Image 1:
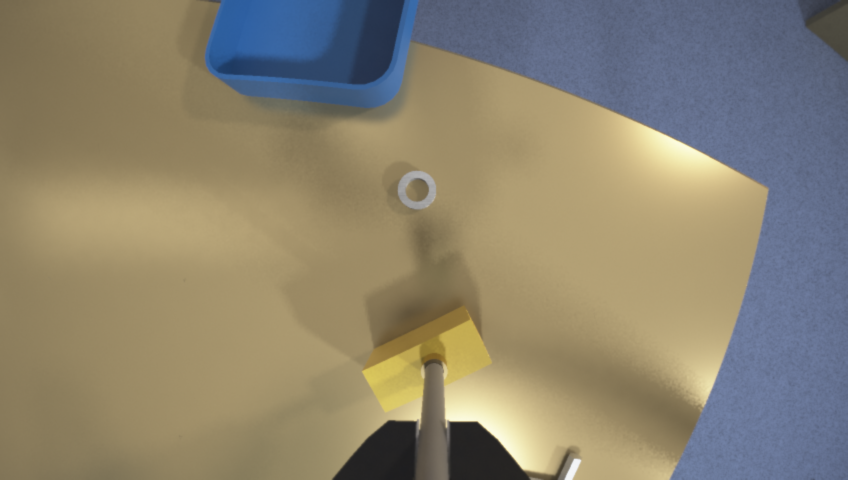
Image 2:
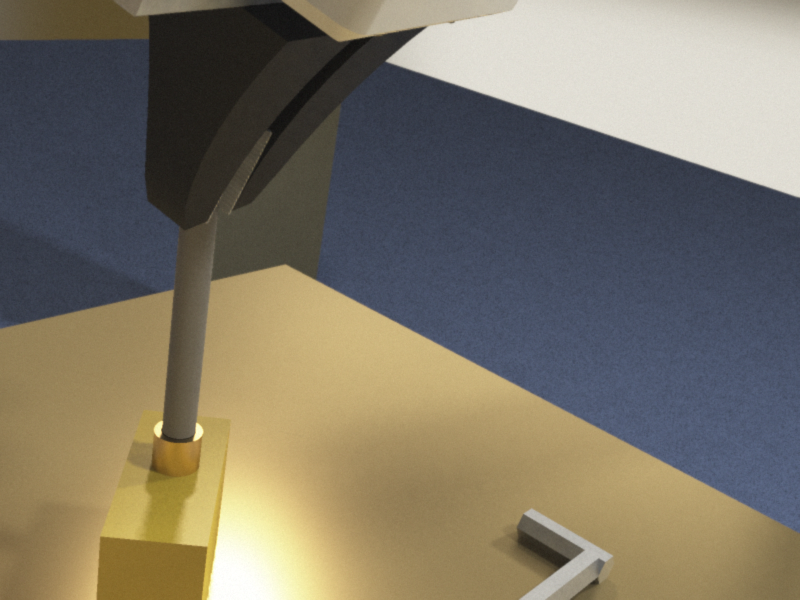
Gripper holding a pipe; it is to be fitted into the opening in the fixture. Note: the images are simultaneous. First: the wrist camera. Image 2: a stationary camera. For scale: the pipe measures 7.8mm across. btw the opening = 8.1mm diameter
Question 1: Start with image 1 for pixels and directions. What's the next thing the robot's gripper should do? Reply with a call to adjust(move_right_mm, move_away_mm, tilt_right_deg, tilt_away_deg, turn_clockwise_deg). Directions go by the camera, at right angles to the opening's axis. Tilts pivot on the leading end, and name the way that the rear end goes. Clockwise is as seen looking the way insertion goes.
adjust(0.0, -0.1, 0, 0, 0)
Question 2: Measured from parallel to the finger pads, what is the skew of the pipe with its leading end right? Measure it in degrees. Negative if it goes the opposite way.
0.2
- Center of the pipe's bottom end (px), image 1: [434, 371]
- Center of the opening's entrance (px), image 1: [434, 371]
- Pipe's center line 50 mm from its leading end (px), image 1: [433, 422]
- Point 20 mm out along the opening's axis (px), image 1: [434, 388]
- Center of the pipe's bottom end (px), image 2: [178, 429]
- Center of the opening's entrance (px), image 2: [178, 430]
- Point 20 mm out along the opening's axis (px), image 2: [185, 354]
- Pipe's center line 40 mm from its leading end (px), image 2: [193, 272]
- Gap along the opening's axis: 0.2 mm
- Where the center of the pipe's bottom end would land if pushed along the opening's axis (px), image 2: [178, 430]
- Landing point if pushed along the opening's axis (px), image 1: [434, 371]
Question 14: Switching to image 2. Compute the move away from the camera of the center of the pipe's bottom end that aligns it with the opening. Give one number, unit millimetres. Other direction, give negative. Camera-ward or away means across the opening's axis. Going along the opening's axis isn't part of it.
0.1
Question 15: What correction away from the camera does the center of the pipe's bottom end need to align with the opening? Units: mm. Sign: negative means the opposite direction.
0.1
